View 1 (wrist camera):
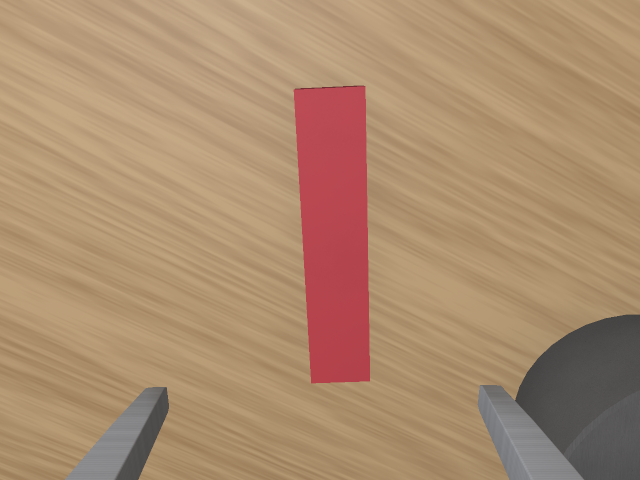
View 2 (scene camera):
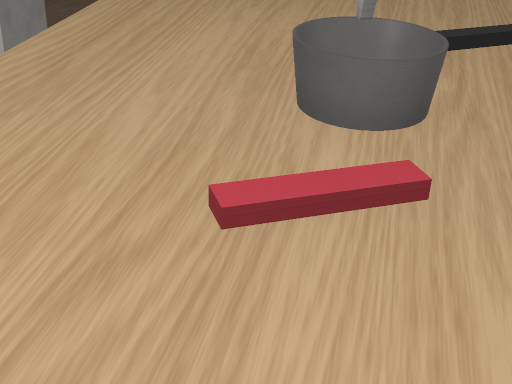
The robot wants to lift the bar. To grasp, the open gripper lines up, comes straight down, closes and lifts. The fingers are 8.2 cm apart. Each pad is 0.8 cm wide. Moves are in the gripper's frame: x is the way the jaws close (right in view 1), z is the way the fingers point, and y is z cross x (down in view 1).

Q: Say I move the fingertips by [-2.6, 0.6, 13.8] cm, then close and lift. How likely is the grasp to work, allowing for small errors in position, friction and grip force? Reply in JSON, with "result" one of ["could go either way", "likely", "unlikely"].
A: {"result": "unlikely"}
